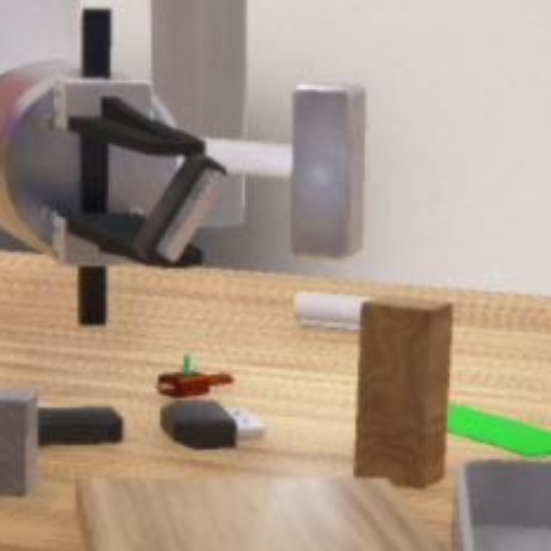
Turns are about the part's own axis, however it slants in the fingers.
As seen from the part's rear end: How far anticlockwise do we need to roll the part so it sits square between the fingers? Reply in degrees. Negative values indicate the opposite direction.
-32
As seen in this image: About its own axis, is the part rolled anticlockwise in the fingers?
No
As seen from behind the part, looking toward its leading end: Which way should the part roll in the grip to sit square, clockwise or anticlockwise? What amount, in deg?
Clockwise, 32 deg
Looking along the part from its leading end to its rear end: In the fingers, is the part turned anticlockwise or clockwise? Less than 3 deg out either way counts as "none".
Clockwise
